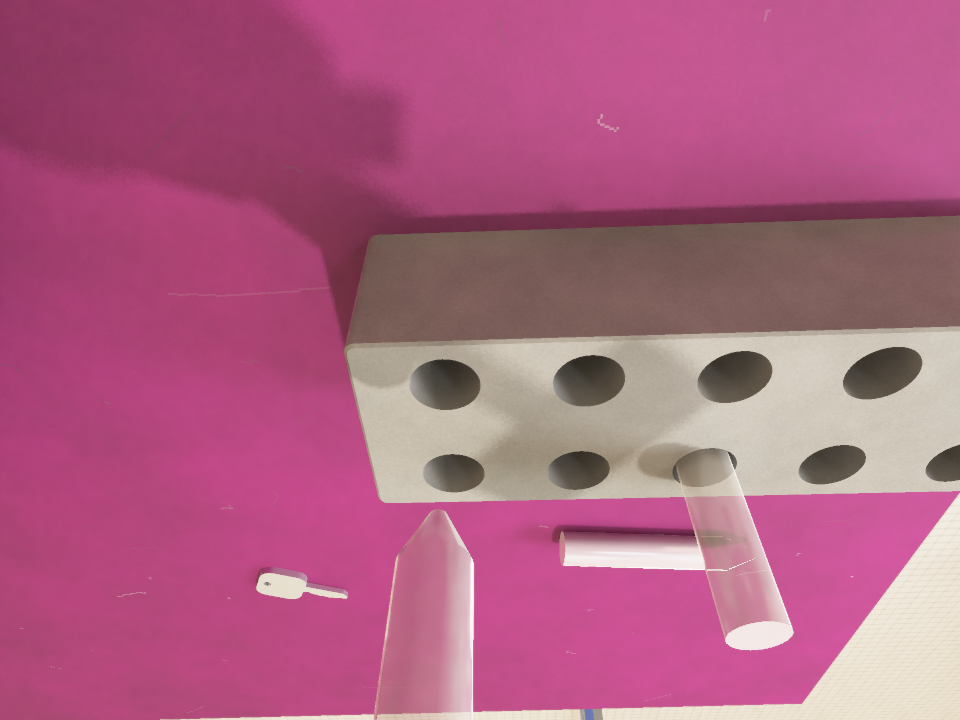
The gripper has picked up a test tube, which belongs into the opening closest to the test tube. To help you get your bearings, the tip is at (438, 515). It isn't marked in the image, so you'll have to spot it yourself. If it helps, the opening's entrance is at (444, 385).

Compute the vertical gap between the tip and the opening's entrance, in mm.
40 mm
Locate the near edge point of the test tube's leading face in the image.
(438, 509)
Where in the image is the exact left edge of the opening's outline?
(409, 383)
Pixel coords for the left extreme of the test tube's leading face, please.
(429, 515)
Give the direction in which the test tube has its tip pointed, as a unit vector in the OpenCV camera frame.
[0.00, -0.52, 0.85]
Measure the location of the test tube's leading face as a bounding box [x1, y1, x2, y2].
[429, 509, 447, 522]
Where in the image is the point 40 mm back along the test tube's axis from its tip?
(425, 685)
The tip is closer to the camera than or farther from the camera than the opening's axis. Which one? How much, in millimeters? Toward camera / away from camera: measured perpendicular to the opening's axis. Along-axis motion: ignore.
farther, 1 mm
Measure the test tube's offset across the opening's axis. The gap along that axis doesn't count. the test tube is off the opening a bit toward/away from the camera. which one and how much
away, 1 mm
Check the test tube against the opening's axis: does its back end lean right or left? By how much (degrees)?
left, 1°
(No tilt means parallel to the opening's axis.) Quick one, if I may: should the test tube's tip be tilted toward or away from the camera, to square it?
Toward
